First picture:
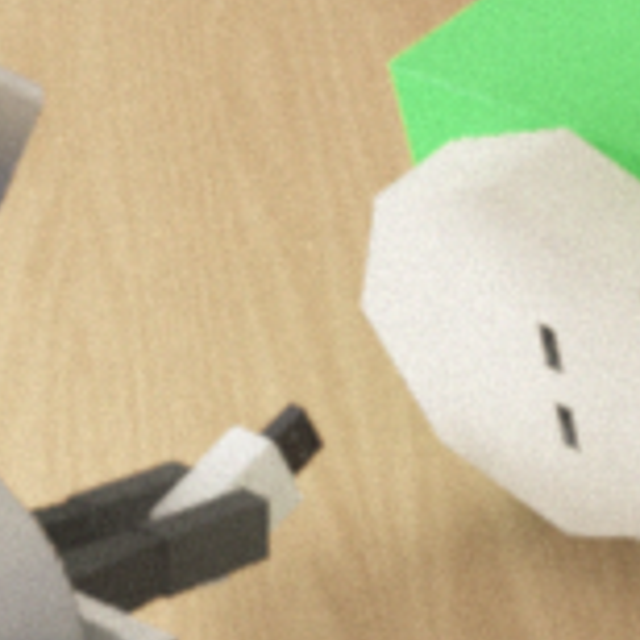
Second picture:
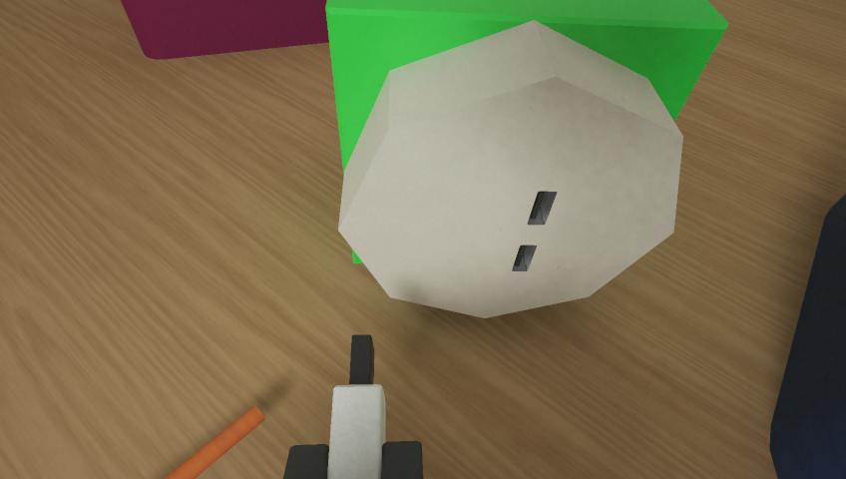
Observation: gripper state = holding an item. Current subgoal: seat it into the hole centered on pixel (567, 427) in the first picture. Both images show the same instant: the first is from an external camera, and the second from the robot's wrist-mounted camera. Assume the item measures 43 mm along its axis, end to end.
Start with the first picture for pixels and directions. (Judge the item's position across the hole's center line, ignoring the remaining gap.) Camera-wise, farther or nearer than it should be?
Farther

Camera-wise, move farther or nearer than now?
Nearer

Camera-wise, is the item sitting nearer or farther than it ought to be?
farther

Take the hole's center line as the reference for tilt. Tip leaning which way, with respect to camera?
Toward the camera.

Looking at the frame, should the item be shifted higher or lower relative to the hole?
Lower

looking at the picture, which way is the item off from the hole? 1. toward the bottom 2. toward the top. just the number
2

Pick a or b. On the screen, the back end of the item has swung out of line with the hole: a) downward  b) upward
a
